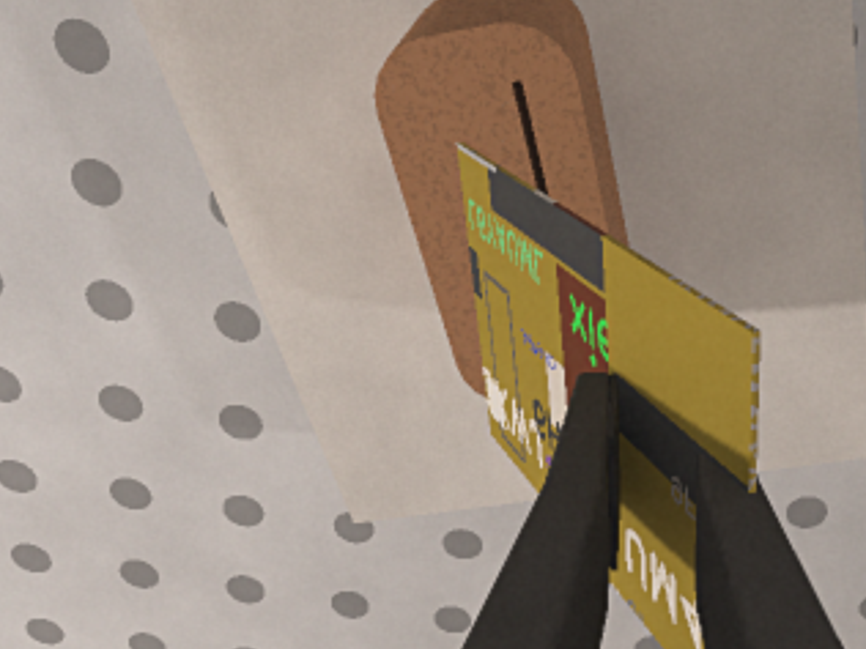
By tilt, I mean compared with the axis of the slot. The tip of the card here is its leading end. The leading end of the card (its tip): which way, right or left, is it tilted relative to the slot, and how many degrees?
Left, 25.2°
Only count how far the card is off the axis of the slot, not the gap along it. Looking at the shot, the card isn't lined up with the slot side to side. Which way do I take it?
Right
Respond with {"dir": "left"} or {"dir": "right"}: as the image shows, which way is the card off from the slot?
{"dir": "left"}
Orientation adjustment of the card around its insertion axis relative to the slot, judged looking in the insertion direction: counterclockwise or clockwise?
counterclockwise
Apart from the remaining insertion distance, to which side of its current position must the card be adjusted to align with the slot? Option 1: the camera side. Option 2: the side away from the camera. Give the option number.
1
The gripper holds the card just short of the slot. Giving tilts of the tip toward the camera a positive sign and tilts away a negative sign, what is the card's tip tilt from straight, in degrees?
-14.4°
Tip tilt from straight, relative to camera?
14.4° away from the camera.
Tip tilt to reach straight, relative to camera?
14.4° toward the camera.
